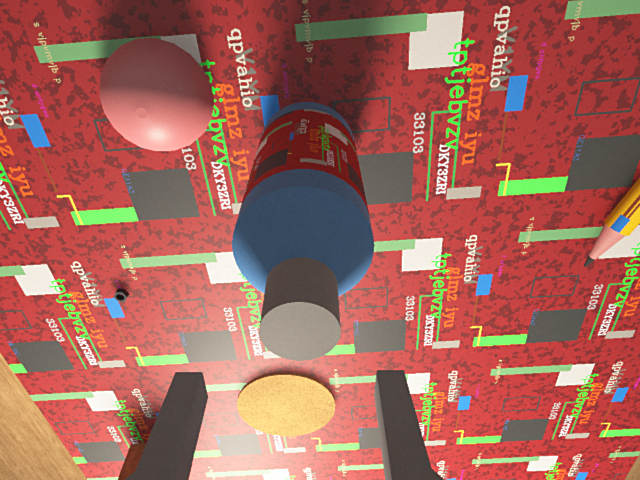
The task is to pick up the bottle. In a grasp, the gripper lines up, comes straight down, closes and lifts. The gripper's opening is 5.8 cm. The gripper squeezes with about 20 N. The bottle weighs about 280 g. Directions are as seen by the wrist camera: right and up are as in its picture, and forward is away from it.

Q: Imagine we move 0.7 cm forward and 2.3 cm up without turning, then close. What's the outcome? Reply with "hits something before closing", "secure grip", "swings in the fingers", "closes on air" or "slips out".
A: secure grip

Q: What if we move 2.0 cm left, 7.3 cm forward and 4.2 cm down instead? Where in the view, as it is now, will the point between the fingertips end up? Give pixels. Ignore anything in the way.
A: (260, 418)

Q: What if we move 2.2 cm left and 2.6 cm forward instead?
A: (238, 363)
